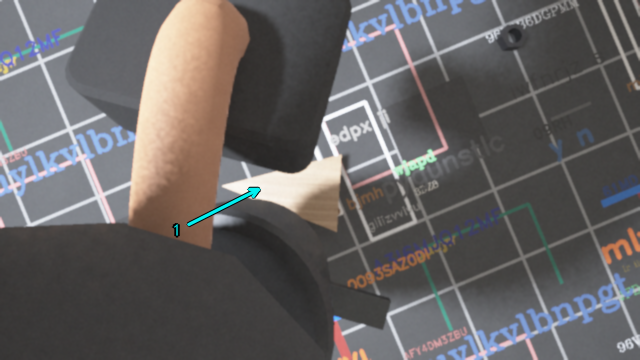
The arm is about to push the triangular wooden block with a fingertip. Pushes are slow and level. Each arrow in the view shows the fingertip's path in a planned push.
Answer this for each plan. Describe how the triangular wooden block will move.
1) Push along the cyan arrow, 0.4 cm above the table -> It slides, and turns clockwise by about 15° (seen from above).
